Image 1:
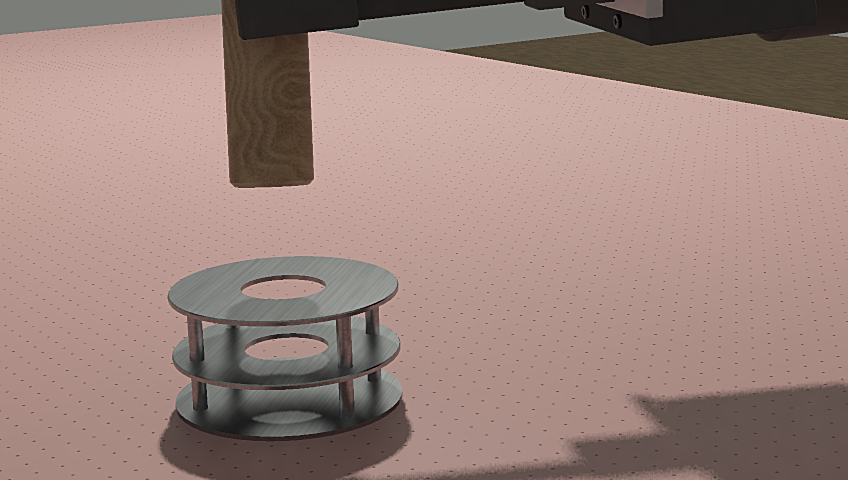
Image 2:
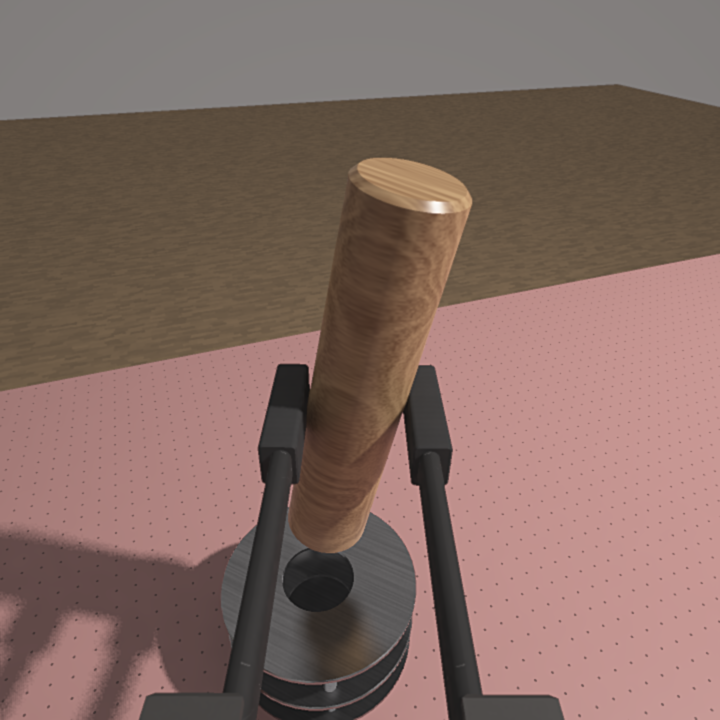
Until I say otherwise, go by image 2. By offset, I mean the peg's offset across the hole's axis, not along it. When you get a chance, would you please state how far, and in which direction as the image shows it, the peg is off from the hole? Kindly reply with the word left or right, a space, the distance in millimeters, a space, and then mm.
right 4.1 mm

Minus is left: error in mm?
4.1 mm

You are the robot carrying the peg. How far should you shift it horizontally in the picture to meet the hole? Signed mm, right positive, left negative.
-4.1 mm

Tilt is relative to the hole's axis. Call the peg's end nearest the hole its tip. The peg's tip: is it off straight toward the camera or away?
Away, by 3°.

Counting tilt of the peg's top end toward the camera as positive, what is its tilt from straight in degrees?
3°

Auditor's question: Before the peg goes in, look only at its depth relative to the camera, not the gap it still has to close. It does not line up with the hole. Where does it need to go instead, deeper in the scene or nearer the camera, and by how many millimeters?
Nearer the camera, 1.0 mm

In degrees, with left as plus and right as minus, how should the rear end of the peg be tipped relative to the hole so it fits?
+10°

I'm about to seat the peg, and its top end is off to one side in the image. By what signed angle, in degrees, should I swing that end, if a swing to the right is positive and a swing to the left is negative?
-10°
